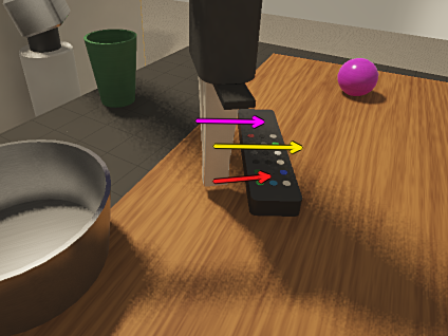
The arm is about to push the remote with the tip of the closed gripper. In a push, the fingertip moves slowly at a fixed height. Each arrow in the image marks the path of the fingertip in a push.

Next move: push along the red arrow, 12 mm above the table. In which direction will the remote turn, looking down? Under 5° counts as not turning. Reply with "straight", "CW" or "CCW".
CCW
